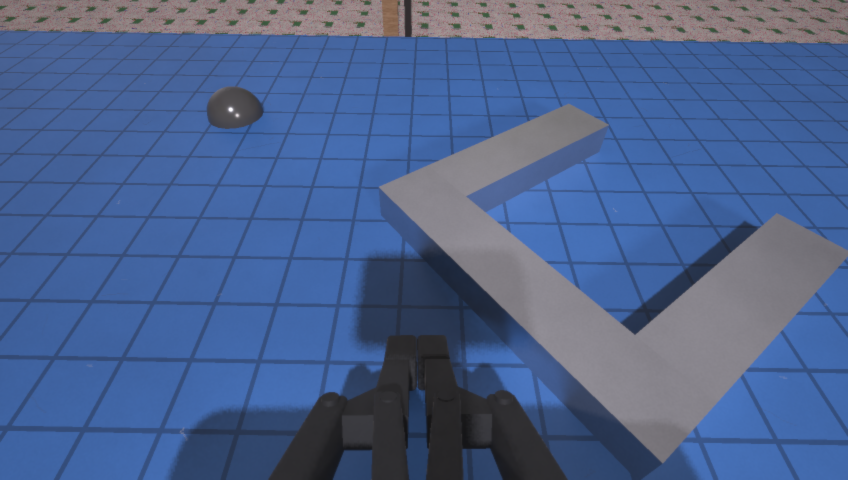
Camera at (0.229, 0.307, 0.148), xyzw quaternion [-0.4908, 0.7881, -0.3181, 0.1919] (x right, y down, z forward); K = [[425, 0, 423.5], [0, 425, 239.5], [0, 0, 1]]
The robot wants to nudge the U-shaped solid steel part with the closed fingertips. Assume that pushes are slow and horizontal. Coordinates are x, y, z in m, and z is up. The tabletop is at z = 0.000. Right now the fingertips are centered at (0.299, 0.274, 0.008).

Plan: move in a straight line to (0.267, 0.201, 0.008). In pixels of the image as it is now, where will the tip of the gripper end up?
(630, 343)

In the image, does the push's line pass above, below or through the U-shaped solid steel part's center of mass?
Below it

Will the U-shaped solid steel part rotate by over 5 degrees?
Yes.
